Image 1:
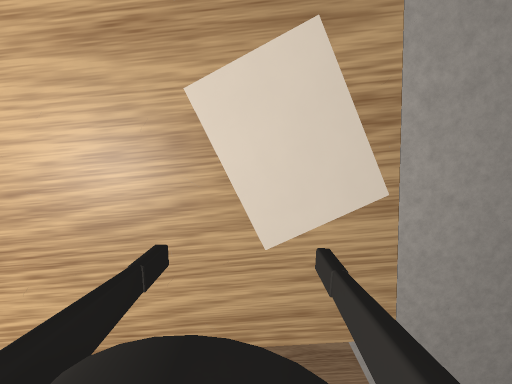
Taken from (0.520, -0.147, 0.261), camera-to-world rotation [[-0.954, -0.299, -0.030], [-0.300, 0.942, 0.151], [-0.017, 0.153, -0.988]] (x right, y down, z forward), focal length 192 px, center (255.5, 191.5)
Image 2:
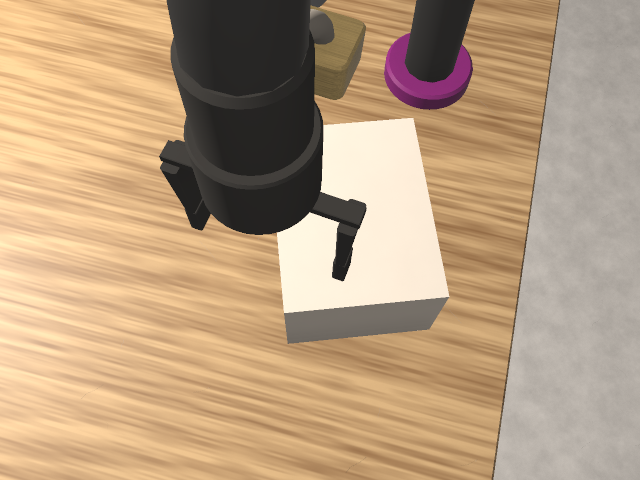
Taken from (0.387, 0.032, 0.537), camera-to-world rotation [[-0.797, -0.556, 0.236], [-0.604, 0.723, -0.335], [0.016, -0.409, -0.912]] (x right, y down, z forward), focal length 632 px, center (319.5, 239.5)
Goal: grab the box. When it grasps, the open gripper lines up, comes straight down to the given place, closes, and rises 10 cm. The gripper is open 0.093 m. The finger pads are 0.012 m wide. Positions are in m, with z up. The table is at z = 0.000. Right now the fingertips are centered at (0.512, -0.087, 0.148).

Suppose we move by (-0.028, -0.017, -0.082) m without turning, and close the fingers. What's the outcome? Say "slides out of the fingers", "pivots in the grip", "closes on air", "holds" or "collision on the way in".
collision on the way in

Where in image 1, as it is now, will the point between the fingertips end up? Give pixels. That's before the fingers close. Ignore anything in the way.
(278, 212)

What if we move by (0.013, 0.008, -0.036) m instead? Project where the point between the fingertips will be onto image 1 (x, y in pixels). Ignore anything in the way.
(227, 240)

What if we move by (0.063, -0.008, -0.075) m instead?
(190, 195)

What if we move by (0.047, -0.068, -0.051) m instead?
(216, 138)

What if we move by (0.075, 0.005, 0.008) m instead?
(114, 234)

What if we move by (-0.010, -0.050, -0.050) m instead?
(275, 179)

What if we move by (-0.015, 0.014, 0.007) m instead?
(258, 289)

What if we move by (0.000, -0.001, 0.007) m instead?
(241, 260)
